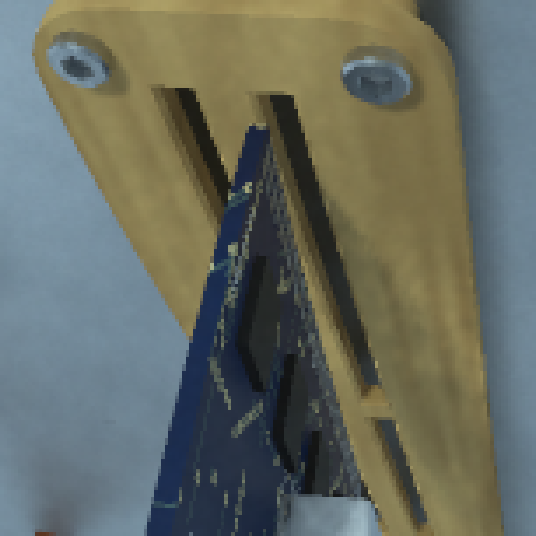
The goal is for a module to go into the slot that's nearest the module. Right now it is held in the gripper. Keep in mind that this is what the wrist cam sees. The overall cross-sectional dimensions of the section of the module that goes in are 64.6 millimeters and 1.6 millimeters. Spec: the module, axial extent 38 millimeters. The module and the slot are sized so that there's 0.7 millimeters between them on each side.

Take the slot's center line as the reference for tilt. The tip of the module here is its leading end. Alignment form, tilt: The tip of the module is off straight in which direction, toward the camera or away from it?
The tip is off straight by 9° away from the camera.
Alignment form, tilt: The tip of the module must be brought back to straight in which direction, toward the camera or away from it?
The tip must be brought back 9° toward the camera.
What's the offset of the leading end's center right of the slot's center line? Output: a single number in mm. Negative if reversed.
-1
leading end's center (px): [315, 345]
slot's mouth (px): [334, 290]
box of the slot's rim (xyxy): [254, 96, 386, 405]
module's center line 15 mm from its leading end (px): [295, 473]
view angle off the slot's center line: 64°
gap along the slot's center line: 6 mm
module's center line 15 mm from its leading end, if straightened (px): [295, 481]
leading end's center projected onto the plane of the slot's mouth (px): [324, 292]
